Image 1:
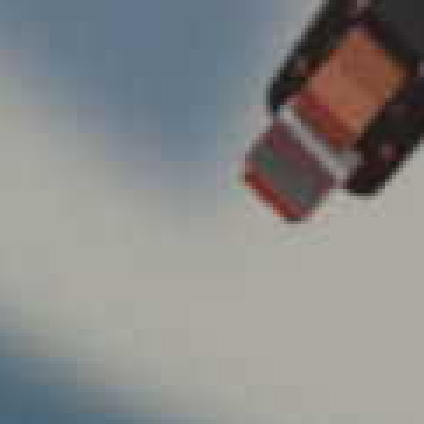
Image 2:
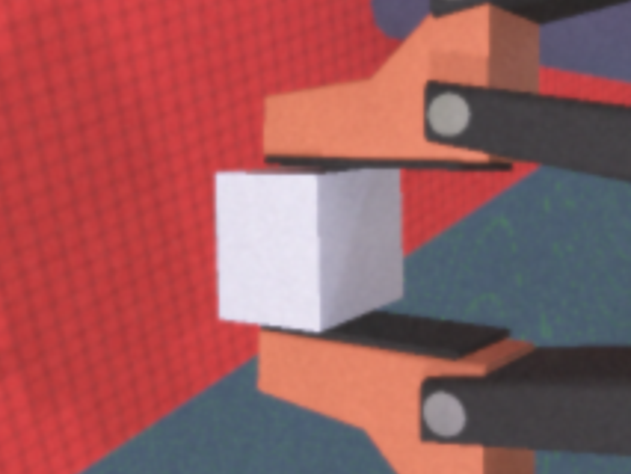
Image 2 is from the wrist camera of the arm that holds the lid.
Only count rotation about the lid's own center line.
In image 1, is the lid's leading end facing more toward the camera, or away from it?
Toward

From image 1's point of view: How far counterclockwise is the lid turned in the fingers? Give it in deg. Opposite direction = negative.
-3

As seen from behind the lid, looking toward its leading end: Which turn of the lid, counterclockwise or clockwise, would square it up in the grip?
Clockwise
